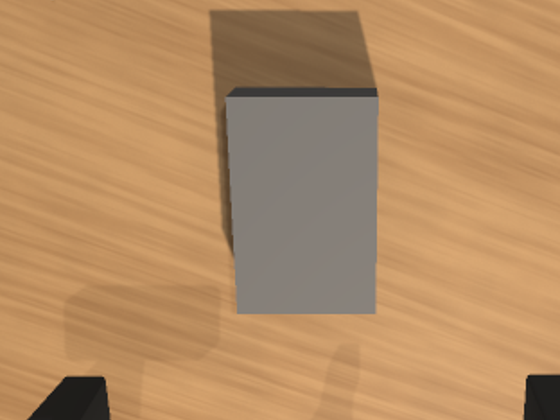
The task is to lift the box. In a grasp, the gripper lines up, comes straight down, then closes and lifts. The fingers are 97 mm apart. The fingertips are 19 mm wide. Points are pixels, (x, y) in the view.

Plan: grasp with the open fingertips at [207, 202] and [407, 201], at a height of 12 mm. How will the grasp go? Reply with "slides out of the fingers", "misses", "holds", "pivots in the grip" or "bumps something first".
holds
